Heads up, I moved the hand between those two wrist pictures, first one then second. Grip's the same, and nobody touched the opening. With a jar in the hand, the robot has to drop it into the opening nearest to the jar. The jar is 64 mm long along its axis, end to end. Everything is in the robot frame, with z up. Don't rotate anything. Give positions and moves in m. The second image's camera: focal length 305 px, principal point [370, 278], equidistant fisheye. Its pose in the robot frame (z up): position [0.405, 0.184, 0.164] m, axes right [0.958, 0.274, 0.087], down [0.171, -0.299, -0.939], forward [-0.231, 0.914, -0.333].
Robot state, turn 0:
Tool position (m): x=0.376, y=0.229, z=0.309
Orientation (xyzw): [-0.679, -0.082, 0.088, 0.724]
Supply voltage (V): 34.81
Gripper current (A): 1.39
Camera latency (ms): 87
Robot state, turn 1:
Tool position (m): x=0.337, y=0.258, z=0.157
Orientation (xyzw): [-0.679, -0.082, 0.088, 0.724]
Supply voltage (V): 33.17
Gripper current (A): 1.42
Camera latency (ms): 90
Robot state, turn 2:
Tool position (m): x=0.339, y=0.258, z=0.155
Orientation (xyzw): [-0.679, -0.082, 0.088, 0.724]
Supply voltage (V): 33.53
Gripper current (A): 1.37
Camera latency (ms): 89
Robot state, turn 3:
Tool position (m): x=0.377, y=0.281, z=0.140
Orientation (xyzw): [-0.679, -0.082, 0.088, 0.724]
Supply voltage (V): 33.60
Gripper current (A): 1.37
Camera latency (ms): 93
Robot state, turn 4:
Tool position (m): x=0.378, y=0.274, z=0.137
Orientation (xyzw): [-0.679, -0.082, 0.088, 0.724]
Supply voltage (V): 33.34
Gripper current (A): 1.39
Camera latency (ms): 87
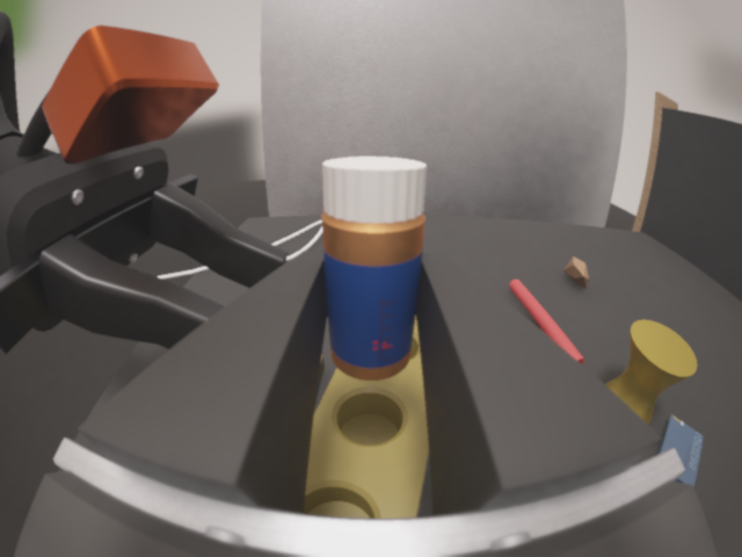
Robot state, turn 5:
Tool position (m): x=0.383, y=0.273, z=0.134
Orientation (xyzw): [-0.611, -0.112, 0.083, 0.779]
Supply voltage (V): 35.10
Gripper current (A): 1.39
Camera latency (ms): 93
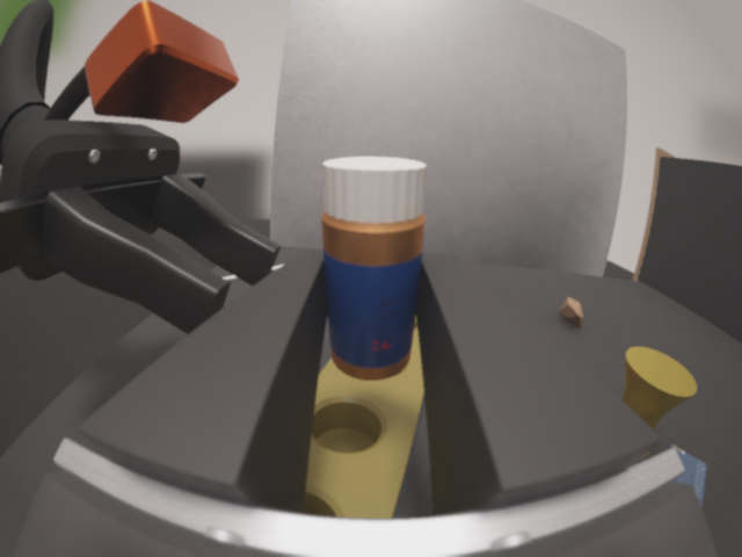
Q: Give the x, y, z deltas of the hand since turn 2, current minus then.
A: x=0.044, y=0.015, z=-0.021
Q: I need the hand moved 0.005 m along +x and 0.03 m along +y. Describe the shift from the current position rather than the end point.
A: x=0.005, y=0.030, z=0.000
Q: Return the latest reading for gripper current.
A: 1.39 A
